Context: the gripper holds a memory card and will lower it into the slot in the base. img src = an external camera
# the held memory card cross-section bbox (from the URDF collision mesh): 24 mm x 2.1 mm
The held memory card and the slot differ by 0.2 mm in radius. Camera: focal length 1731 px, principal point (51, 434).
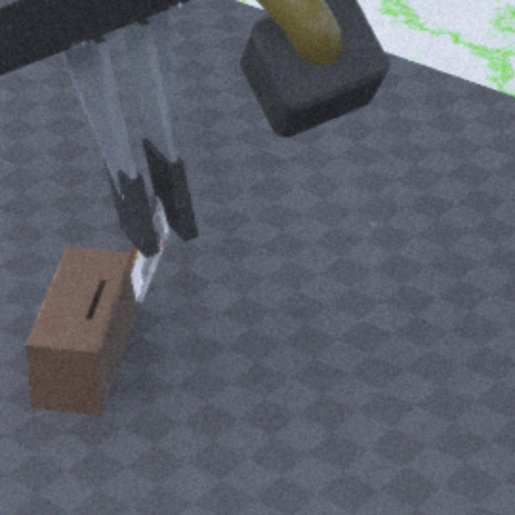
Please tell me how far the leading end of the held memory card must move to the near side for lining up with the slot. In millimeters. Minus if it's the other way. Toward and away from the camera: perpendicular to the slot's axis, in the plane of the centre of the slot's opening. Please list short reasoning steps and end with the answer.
Leading end at (134, 281), slot at (96, 299)
Gap along the axis ≈ 3.9 mm
Pushed straight in, it lands at (135, 290)
Its miss has a component of 7.5 px to the far side
Scale that way ≈ 1.62 px/mm
Offset = 7.5 / 1.62 = 4.6 mm
Final answer: 4.6
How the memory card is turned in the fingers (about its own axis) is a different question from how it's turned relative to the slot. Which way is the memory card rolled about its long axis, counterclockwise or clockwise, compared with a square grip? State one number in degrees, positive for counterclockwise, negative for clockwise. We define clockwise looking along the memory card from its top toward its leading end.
-18
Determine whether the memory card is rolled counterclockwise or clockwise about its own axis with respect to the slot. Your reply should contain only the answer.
counterclockwise
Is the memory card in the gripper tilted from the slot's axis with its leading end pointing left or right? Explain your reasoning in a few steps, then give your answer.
Leading end at (134, 281)
30 mm back along its center line: (160, 216)
If it were straight, that would be at (132, 212)
The difference has a component of 27.5 px right
At about 2.82 px/mm, that's 27.5 / 2.82 = 9.8 mm
Its top leans asin(9.8 / 30) = 19° that way, so its leading end points left
Final answer: left
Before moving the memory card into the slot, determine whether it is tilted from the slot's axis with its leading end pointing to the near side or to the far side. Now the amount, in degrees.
1° to the far side
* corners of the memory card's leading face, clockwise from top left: (127, 260), (133, 261), (142, 302), (136, 301)
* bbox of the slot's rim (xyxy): [85, 279, 106, 319]
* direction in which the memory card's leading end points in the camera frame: [-0.27, 0.71, 0.65]
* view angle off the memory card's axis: 55°
